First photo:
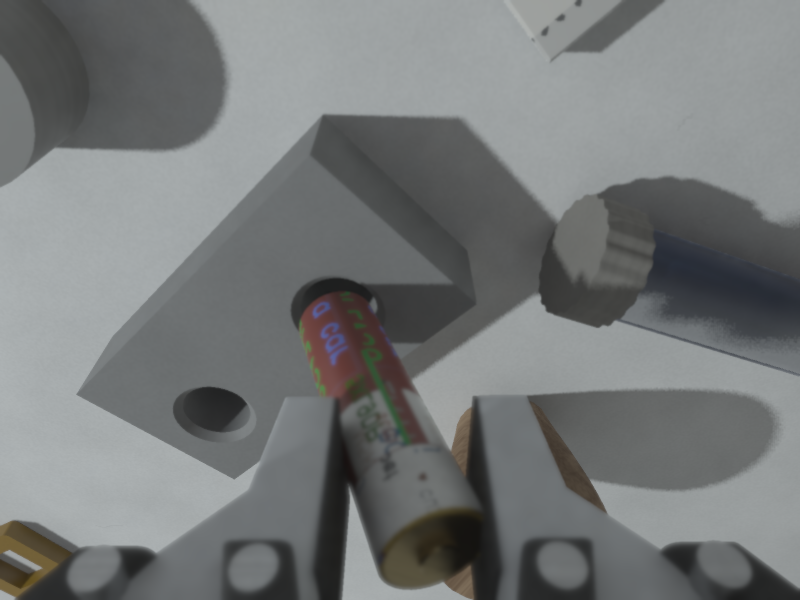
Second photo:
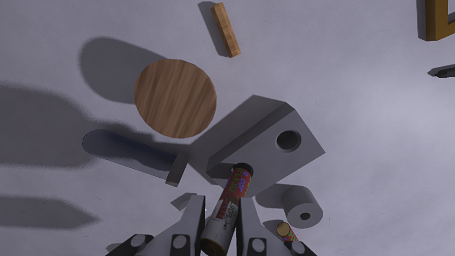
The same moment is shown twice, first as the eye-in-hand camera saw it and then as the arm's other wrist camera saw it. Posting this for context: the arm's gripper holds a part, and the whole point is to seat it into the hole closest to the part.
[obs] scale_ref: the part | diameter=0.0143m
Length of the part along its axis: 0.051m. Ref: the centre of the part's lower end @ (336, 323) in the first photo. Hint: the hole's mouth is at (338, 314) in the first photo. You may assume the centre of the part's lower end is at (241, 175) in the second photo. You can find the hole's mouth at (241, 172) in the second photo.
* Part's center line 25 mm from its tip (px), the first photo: (375, 411)
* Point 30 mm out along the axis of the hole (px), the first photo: (320, 437)
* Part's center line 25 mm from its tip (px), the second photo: (229, 204)
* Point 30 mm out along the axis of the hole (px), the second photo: (244, 207)
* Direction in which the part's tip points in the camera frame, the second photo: [0.32, -0.39, 0.86]
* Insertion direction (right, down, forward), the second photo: [0.00, -0.37, 0.93]
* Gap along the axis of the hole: 3.1 mm
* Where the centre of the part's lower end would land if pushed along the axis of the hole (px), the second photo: (241, 172)
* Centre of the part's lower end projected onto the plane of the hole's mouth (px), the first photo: (338, 313)
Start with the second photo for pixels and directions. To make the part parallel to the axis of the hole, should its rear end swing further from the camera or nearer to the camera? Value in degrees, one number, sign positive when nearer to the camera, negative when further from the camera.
1
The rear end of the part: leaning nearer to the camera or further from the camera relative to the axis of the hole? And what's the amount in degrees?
1° further
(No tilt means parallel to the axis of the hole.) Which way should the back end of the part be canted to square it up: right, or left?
It should be canted right.
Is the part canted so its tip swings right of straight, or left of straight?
Right
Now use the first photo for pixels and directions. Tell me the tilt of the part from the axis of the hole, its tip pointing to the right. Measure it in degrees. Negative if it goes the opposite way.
-18
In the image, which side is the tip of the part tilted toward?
Left
